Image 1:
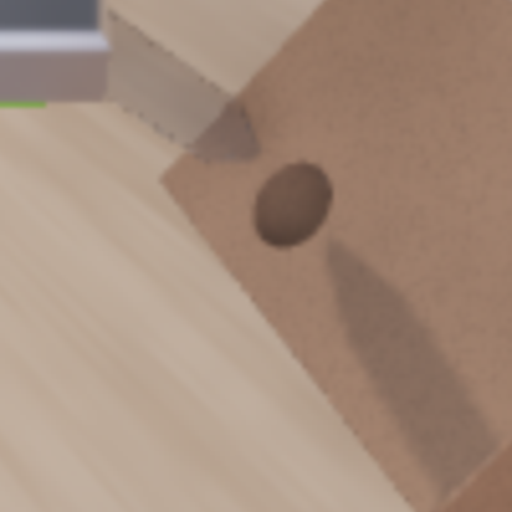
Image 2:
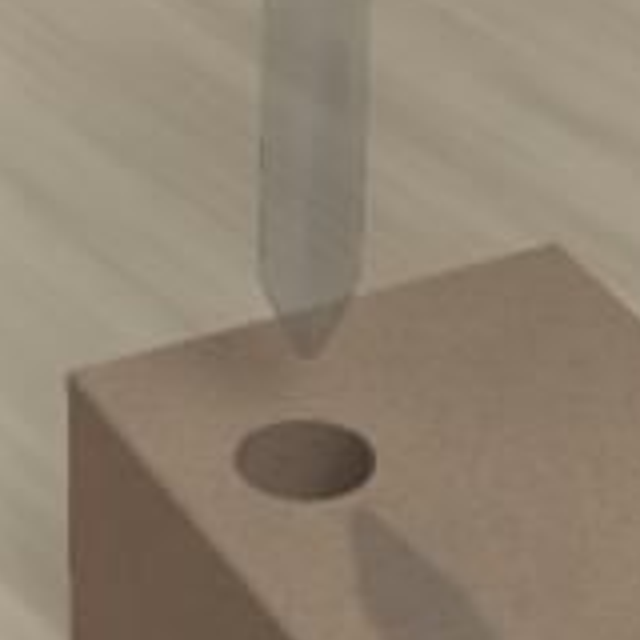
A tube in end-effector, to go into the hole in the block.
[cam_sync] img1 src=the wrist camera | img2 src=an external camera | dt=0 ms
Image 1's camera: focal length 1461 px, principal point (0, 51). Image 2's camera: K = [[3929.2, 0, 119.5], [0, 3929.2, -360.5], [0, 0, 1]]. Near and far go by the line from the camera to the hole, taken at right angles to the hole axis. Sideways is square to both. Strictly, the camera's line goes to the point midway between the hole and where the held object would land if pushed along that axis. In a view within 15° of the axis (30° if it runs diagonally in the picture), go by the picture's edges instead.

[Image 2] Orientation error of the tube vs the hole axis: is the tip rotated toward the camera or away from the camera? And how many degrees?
2 deg away
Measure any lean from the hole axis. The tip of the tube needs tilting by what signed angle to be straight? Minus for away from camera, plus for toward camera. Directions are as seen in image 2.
+2°
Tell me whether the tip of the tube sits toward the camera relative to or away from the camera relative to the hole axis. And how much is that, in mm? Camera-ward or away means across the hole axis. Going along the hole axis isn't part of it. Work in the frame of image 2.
4 mm away
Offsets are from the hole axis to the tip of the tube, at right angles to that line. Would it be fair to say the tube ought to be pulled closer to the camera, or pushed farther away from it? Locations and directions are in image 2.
pulled
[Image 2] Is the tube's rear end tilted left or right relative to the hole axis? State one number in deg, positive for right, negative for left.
1
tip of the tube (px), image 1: (253, 152)
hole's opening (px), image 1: (291, 204)
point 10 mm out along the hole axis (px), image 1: (247, 173)
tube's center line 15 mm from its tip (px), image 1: (183, 105)
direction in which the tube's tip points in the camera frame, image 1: [0.67, 0.42, 0.61]
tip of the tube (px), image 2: (307, 351)
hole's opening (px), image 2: (304, 459)
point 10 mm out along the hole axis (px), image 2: (306, 357)
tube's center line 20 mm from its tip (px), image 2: (312, 146)
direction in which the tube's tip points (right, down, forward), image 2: [0.00, 0.91, 0.41]
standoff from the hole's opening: 8 mm
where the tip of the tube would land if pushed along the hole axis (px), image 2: (306, 432)
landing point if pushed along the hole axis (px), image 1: (288, 177)
